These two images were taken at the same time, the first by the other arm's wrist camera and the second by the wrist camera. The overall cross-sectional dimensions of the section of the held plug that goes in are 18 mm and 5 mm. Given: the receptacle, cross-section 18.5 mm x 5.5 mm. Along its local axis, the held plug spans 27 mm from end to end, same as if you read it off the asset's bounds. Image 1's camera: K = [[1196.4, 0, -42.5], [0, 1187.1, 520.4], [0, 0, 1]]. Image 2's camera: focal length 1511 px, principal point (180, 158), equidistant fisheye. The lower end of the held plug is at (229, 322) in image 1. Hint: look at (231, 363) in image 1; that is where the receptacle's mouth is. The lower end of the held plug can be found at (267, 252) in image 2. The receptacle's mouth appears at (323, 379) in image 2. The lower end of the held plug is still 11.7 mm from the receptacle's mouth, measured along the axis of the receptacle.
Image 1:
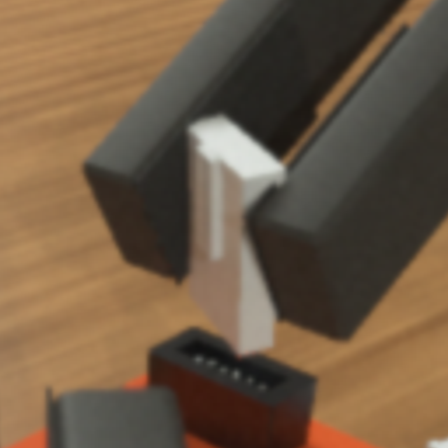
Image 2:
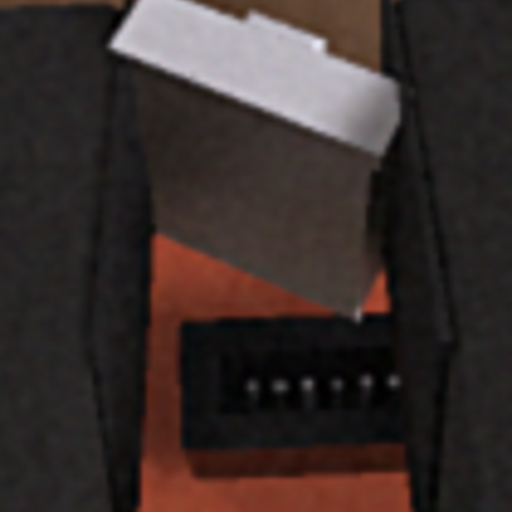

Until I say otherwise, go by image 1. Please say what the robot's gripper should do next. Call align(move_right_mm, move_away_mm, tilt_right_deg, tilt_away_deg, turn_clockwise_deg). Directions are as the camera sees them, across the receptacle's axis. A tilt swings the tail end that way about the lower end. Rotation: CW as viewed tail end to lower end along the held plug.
align(0.9, 8.6, 4, 4, -28)
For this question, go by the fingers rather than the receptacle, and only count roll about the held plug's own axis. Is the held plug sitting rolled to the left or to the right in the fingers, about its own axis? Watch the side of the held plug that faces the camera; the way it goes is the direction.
Left
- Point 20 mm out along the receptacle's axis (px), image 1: (244, 245)
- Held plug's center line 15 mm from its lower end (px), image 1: (231, 229)
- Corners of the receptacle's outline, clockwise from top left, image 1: (174, 349), (196, 338), (290, 378), (268, 391)
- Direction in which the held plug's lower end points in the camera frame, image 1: [0.13, 0.76, 0.64]
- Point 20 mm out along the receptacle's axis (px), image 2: (324, 306)
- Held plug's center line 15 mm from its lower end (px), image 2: (264, 160)
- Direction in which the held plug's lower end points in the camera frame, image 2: [0.07, 0.50, 0.86]
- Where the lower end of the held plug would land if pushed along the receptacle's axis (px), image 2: (271, 299)
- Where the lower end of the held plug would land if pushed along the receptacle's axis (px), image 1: (222, 391)
